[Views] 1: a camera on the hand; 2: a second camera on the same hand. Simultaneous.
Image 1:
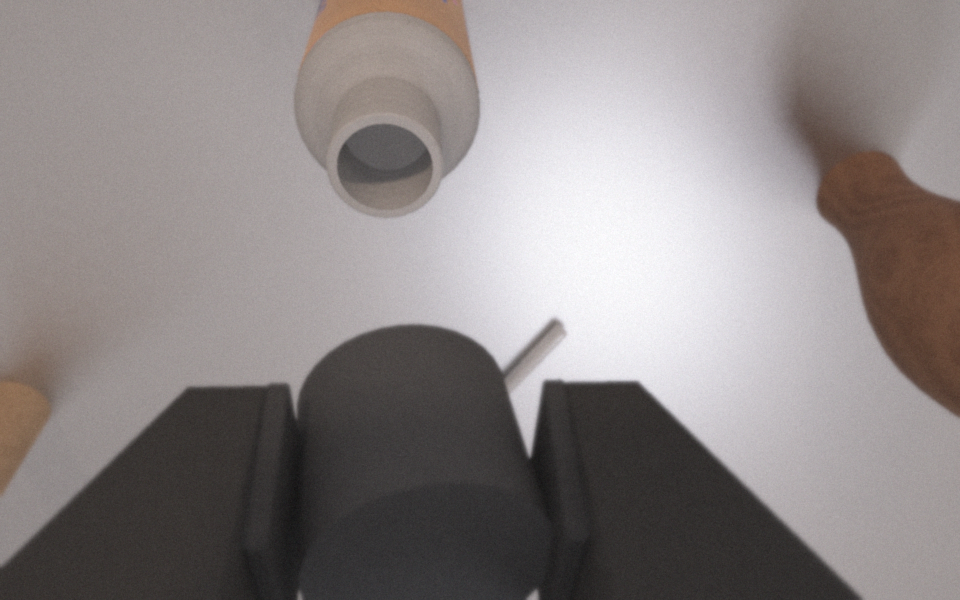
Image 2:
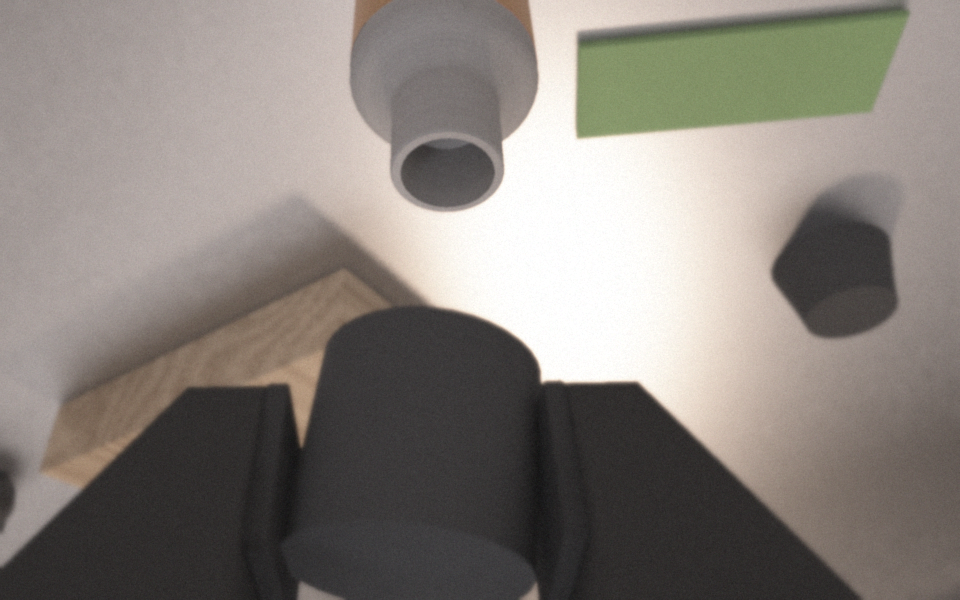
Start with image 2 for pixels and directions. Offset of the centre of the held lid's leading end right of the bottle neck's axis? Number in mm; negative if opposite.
-2.1
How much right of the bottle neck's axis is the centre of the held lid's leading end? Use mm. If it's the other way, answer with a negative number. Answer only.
-2.1
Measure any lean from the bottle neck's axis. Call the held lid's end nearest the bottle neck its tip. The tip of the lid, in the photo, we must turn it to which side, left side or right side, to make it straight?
left
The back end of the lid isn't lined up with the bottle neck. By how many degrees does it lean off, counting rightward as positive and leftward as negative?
-7°
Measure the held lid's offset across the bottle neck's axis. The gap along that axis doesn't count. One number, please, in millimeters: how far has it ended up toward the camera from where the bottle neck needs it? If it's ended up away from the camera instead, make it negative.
+8.3 mm
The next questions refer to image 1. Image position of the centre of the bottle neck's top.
(385, 168)
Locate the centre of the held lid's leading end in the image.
(403, 404)
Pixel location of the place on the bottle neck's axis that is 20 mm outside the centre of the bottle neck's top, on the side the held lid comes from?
(380, 252)
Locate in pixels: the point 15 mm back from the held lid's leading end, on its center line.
(423, 526)
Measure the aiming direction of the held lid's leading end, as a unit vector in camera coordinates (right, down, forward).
[-0.19, -0.59, 0.79]
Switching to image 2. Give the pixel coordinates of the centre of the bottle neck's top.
(447, 174)
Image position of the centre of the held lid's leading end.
(433, 369)
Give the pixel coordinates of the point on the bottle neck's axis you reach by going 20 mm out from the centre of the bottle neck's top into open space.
(451, 295)
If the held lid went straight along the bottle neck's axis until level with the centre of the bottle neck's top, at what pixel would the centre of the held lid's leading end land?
(430, 124)
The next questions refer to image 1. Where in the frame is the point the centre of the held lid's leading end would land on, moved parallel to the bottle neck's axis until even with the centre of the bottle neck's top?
(404, 223)
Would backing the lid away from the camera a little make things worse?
Yes
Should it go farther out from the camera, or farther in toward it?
Farther in toward the camera, 8.1 mm.
